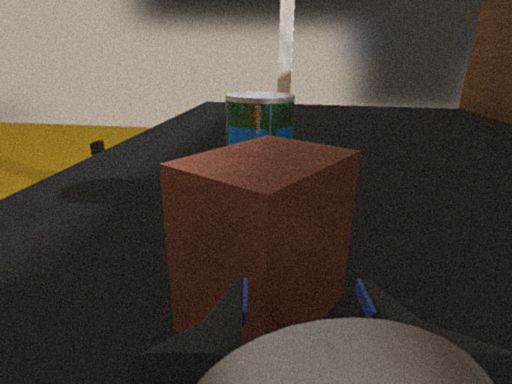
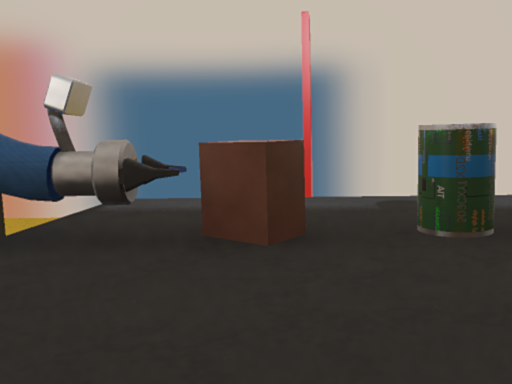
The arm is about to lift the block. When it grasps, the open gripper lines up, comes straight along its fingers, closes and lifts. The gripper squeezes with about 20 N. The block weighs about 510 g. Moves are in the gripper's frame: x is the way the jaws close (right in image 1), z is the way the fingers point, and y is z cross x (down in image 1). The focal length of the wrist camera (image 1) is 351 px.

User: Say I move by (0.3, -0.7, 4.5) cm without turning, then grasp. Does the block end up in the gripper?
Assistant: No
